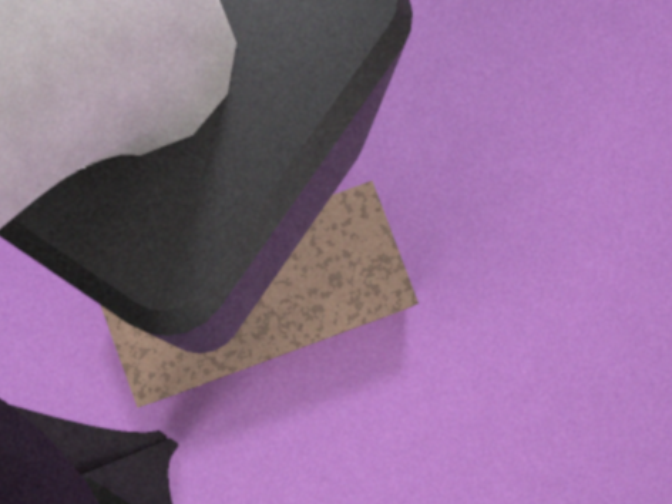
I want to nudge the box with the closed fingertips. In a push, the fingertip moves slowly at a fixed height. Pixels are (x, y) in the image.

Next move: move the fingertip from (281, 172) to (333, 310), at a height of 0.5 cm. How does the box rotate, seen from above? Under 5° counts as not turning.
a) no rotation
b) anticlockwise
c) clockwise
c

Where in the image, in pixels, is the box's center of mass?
(258, 297)
